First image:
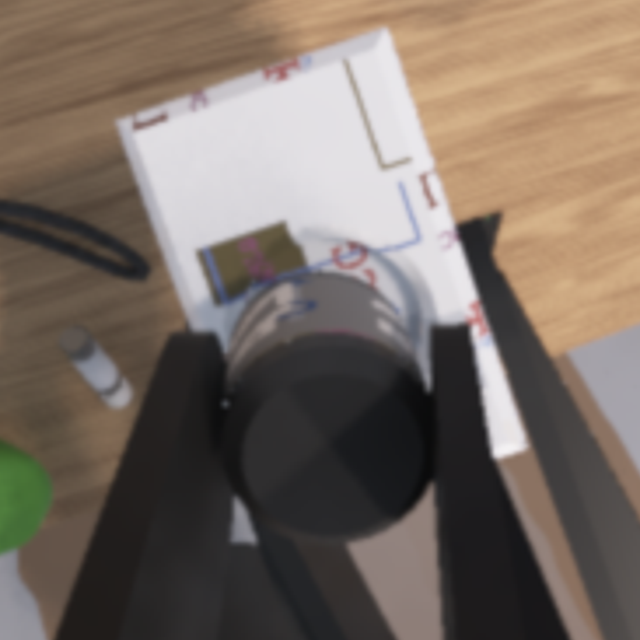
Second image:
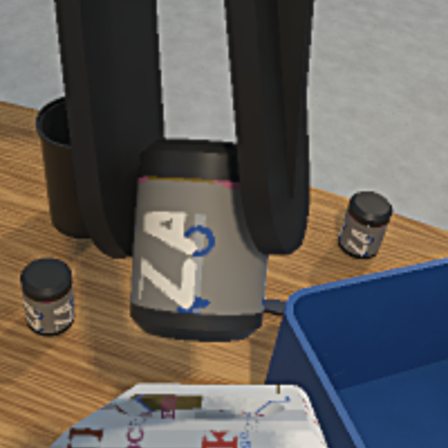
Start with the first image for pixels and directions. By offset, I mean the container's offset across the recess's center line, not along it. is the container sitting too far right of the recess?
no
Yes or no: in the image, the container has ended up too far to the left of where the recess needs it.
Yes
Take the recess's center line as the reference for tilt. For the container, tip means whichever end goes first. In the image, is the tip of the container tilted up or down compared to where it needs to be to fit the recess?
up
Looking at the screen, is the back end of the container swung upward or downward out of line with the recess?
downward
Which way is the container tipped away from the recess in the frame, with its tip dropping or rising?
rising
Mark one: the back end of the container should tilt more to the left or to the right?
left
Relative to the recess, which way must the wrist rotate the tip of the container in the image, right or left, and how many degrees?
Right, 6 degrees
